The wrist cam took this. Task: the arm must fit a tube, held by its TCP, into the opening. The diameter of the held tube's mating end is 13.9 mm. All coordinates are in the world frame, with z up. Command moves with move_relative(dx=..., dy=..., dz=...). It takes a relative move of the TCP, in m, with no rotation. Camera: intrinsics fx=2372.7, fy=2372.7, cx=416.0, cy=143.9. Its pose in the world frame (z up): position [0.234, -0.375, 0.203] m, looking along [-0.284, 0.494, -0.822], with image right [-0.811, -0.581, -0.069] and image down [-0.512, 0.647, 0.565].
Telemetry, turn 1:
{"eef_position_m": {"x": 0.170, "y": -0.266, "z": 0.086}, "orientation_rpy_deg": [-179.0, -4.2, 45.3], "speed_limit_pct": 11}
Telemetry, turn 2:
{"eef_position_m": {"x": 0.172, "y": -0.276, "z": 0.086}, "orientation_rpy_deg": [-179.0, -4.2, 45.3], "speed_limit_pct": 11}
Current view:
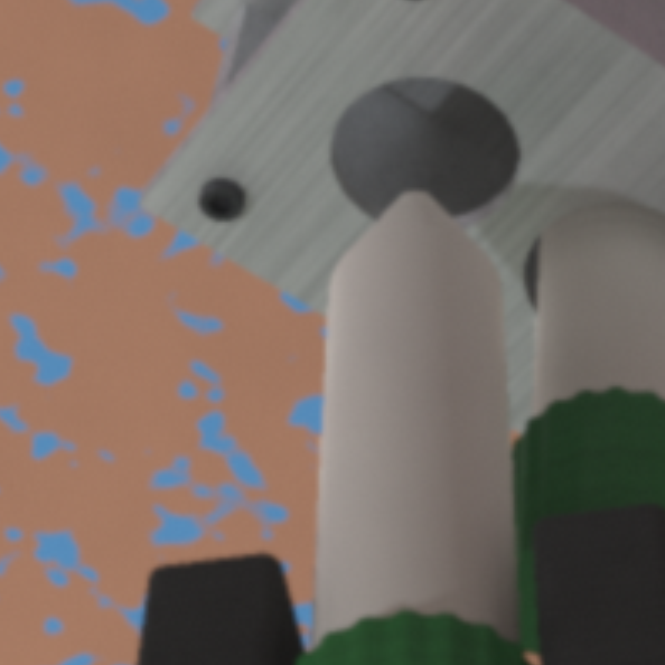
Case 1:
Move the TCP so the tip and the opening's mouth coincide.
move_relative(dx=0.000, dy=-0.001, dz=-0.006)
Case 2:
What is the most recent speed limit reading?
11%
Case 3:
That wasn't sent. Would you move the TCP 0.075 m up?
move_relative(dx=0.000, dy=0.000, dz=0.075)
